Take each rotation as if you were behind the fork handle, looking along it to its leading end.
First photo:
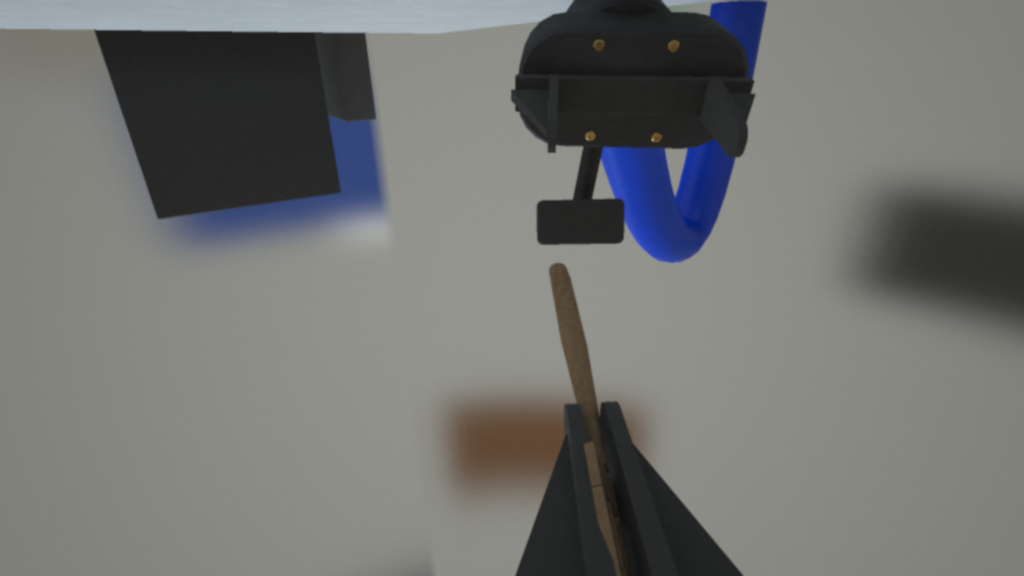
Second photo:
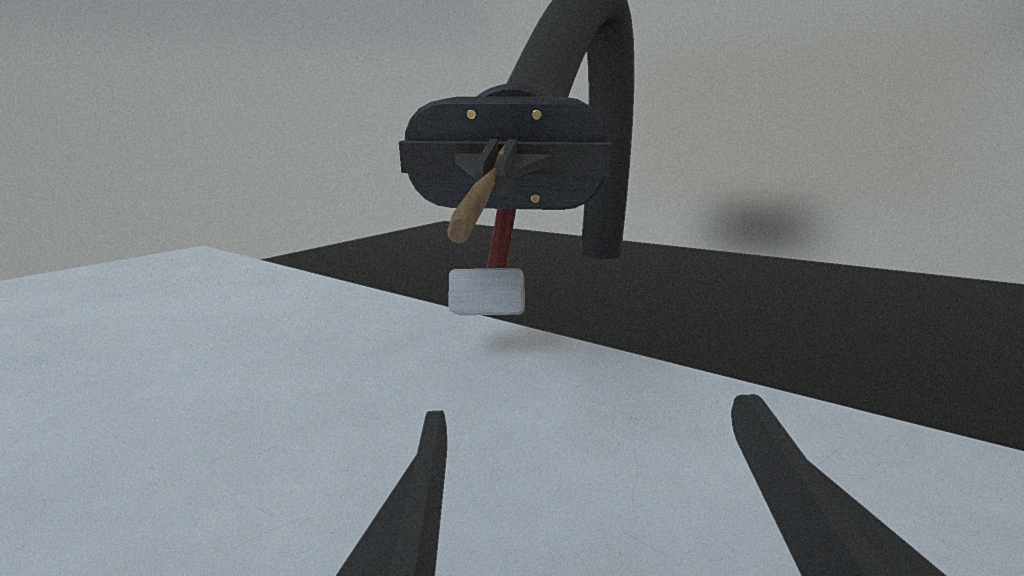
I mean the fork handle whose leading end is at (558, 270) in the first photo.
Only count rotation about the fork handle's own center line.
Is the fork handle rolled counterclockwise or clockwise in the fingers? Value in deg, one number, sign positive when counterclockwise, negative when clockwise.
+19
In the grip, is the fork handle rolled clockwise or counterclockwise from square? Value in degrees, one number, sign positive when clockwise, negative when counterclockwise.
-19
